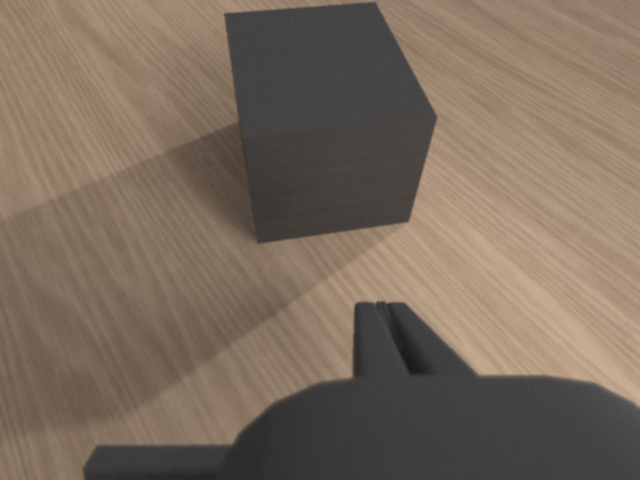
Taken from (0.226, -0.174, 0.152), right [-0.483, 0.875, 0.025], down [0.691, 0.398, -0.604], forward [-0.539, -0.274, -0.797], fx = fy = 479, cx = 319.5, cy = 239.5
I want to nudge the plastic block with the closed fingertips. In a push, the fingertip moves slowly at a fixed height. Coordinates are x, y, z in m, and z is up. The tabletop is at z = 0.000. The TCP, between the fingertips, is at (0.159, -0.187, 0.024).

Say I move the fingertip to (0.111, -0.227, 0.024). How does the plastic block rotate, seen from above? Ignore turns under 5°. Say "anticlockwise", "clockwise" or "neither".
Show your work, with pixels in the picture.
The push goes from (379, 327) to (334, 177).
In the picture, it goes mostly up.
The center of mass is at (318, 119). Projected to the push's height, it's at (317, 125).
The push's line passes through the center of mass.
Pushing up, through the center of mass, slides it with almost no turn.
Answer: neither

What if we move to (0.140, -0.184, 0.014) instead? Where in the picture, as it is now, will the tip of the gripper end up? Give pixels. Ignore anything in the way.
(407, 297)

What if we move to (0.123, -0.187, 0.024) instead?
(421, 243)

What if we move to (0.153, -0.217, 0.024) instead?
(301, 269)

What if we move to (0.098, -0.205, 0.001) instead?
(395, 216)

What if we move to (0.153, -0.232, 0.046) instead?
(256, 205)

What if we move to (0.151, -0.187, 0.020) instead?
(388, 312)

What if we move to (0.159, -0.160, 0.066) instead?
(518, 292)
